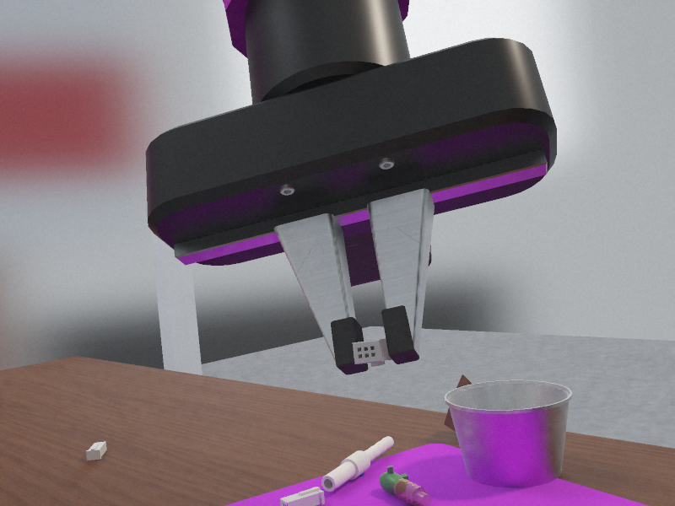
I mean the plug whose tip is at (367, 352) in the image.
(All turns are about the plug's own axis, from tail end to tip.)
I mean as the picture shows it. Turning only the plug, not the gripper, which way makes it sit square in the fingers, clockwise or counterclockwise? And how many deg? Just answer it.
Counterclockwise, 5 deg
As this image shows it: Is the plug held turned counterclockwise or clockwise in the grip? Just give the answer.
Clockwise
